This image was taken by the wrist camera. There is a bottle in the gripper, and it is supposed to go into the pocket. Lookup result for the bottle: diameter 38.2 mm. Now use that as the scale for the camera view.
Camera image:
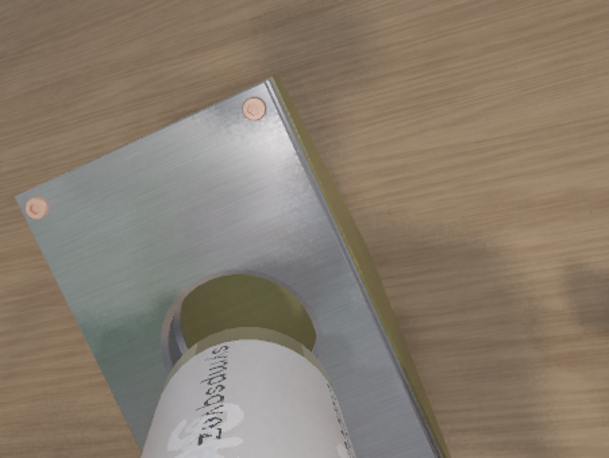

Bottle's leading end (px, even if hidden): [248, 411]
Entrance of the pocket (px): [241, 348]
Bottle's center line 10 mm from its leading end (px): [248, 435]
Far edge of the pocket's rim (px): [226, 417]
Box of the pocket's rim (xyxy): [167, 275, 317, 419]
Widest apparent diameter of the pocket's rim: 153 px
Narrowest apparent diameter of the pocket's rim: 141 px
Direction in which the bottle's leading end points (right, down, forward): [0.00, -0.02, 1.00]
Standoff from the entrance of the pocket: 0.0374 m
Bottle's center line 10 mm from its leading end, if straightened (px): [242, 440]
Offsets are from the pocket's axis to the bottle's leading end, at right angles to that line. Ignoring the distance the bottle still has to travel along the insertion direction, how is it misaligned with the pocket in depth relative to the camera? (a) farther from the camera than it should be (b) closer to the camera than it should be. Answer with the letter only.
b
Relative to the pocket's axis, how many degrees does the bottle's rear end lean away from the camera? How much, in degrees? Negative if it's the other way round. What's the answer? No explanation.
-7
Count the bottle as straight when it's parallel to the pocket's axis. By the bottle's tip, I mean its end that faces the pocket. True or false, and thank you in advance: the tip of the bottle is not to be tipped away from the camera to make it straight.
True
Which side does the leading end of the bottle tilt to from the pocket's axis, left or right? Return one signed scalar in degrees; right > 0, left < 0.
-5
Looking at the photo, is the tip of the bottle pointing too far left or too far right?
It's pointing too far left.
